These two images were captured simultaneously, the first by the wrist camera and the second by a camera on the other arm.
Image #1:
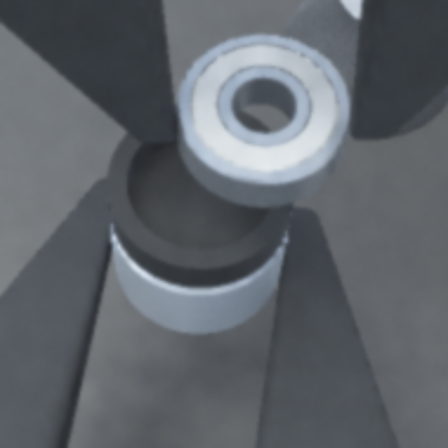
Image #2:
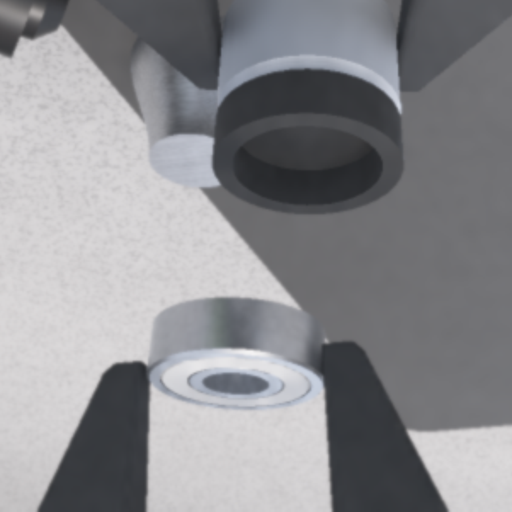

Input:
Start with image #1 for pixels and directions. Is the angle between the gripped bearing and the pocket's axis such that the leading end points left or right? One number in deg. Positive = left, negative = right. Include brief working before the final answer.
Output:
Leading end at (260, 131)
10 mm back along its center line: (267, 80)
If it were straight, that would be at (267, 80)
The difference has a component of 0.0 px right
At about 10.15 px/mm, that's 0.0 / 10.15 = 0.0 mm
Its rear end leans asin(0.0 / 10) = 0° that way
Answer: 0
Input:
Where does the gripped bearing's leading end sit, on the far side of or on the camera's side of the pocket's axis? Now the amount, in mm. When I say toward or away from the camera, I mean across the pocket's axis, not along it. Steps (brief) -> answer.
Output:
Image #1: leading end at (260, 131), pocket at (200, 181)
Image #2: leading end at (238, 331), pocket at (307, 168)
Let g be the gap along the axis, d the offset away from image #1's camera, and s the offset to the right in image #1
s ≈ 6.4 mm
In image #1 it looks 5.6 mm out along the axis: 0.47 g + 0.88 d - 0.04 s = 5.6
In image #2 it looks 17.0 mm out along the axis: 0.85 g + 0.52 d + 0.04 s = 17.0
Solving: g = 23.2 mm, d = -5.7 mm
Answer: camera's side, 5.7 mm
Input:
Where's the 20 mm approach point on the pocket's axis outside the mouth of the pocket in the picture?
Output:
(203, 97)
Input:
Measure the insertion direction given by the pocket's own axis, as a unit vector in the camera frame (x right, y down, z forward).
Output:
[0.00, 0.48, 0.88]
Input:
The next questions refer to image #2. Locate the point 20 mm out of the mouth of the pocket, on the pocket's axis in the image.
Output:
(305, 324)
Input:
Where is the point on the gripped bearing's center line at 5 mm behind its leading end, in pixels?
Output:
(235, 380)
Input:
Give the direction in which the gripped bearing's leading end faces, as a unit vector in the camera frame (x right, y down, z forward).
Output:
[0.04, -0.81, 0.58]
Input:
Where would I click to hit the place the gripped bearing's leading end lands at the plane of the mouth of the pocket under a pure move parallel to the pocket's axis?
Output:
(249, 145)
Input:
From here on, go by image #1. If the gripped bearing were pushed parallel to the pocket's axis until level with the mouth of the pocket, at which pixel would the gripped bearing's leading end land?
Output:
(249, 225)
